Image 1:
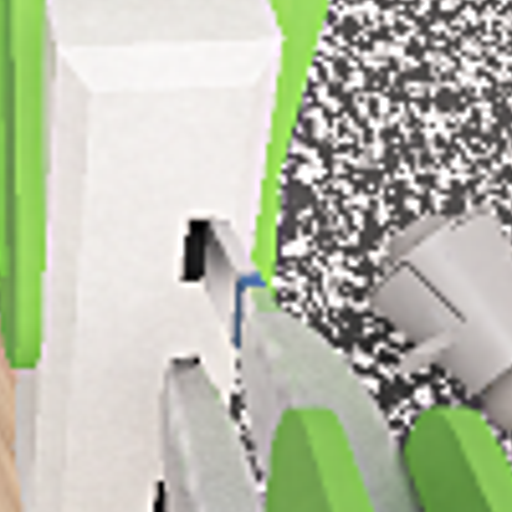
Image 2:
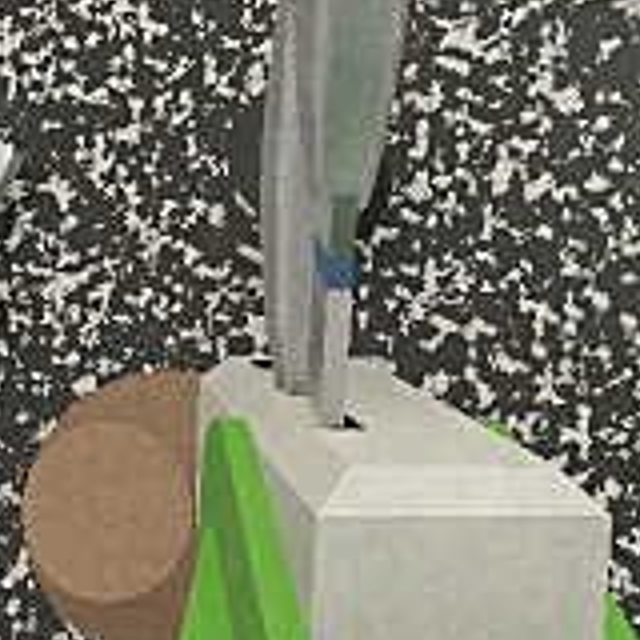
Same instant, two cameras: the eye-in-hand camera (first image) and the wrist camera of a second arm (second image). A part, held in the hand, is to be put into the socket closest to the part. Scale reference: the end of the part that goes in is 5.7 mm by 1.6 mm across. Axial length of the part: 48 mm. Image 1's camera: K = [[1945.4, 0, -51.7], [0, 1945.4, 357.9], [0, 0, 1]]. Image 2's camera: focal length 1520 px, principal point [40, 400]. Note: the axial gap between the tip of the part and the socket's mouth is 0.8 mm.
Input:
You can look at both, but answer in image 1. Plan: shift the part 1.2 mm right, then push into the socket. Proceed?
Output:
Not yet. That move goes the wrong way. Tilt the part's tail end 6° left and 13° to the far side, pivoting on its tip. Move the part 1.2 mm left. Then push it straight in.
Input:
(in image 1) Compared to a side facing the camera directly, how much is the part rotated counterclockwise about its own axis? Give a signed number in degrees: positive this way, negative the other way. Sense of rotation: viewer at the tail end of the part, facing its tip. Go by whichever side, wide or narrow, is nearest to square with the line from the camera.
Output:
-29
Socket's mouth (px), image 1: [198, 249]
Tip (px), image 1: [215, 252]
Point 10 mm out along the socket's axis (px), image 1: [222, 334]
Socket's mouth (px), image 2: [339, 421]
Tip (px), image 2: [324, 410]
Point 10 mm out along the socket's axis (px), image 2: [345, 274]
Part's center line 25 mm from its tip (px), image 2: [346, 36]
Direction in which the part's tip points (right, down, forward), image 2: [0.02, 0.92, 0.39]
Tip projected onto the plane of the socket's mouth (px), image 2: [324, 422]
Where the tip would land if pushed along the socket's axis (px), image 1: [213, 245]
